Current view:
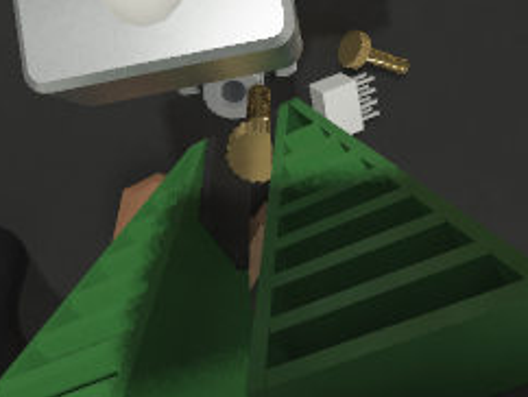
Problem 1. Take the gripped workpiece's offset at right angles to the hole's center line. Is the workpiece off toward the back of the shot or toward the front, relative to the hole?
Toward the front
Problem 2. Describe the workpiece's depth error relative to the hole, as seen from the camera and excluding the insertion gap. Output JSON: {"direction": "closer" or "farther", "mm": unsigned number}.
{"direction": "closer", "mm": 7}
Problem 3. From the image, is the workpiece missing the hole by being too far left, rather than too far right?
No
